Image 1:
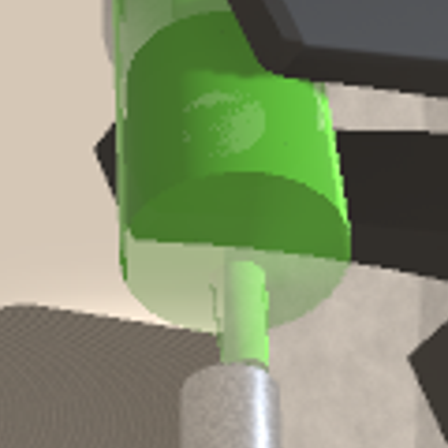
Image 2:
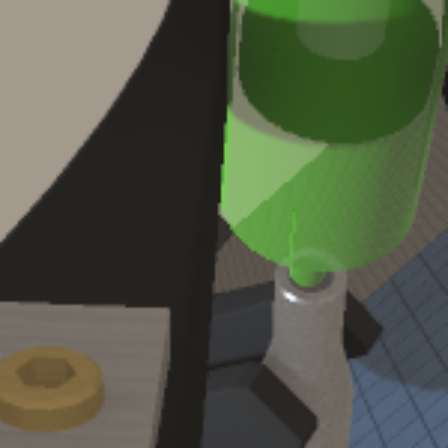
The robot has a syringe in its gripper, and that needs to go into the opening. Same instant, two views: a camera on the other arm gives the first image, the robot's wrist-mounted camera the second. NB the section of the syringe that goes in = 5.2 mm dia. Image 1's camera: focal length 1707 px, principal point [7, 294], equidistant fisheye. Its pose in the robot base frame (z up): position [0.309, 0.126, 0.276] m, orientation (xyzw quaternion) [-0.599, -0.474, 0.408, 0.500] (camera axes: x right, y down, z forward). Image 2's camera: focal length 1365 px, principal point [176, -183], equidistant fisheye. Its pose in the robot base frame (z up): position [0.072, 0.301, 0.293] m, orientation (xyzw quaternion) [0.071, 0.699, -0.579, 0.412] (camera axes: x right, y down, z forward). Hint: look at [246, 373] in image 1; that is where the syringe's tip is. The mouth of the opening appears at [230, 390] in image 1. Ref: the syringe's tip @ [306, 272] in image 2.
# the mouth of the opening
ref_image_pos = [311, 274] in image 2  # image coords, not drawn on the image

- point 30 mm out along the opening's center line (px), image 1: [221, 149]
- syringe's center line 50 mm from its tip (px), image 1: [213, 25]
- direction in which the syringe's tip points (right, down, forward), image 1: [-0.03, 0.73, -0.68]
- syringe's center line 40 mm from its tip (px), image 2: [341, 26]
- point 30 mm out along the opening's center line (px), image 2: [320, 102]
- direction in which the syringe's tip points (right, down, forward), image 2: [-0.02, 0.83, 0.55]
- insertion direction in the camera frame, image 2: [0.04, 0.83, 0.55]
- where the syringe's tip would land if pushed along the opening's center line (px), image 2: [306, 283]
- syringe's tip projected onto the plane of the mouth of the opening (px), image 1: [246, 392]

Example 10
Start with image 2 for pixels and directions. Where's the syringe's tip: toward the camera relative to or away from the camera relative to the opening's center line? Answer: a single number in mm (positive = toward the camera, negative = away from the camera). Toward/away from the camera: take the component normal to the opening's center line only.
1.4

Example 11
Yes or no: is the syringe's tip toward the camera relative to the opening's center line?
yes
